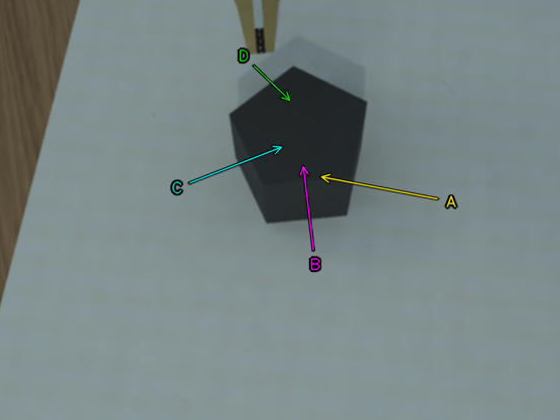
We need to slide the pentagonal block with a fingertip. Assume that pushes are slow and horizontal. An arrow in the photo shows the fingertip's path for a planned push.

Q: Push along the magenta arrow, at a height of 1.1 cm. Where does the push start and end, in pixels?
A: From (313, 250) to (303, 166)

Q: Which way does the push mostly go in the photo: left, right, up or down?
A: up

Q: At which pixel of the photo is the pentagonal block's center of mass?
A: (300, 149)

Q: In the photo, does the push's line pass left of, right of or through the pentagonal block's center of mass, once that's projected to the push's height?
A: Through it

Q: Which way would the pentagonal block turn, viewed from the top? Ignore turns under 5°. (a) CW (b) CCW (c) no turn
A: c
